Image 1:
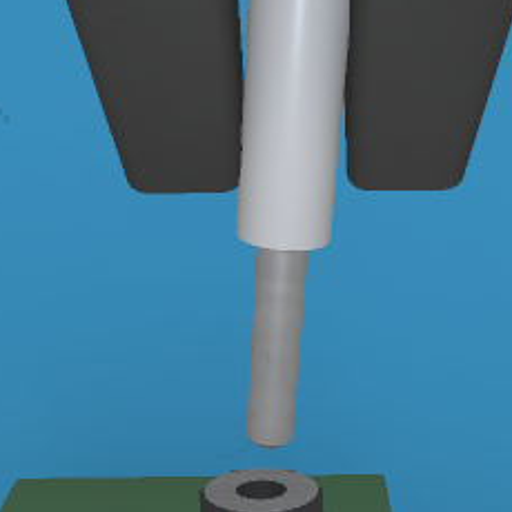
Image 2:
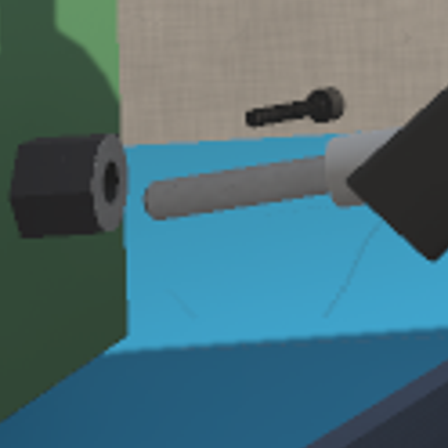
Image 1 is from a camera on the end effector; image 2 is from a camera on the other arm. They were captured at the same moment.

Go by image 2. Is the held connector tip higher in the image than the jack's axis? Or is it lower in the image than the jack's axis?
lower
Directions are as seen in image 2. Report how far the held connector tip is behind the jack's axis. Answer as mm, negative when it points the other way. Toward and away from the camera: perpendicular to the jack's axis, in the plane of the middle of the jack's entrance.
-0.4
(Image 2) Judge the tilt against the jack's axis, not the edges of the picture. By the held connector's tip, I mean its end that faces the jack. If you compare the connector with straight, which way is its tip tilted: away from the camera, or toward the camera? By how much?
Away from the camera, 6 degrees
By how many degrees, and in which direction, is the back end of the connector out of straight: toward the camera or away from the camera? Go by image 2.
6°, toward the camera
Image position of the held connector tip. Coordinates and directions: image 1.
(268, 441)
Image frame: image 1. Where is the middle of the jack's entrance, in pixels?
(261, 489)
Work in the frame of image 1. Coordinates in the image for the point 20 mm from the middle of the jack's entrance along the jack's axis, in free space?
(254, 255)
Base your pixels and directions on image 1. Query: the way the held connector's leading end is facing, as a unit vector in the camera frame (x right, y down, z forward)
[-0.08, 0.84, 0.54]
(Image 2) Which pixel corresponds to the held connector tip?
(149, 202)
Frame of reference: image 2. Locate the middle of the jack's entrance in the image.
(110, 182)
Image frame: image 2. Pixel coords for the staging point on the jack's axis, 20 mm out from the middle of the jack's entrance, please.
(327, 168)
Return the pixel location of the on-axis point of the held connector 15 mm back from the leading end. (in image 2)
(307, 177)
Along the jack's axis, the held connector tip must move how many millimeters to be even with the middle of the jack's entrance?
3.7 mm
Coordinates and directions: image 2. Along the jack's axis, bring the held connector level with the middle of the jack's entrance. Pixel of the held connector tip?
(108, 204)
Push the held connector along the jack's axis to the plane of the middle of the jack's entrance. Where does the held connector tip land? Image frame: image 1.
(269, 480)
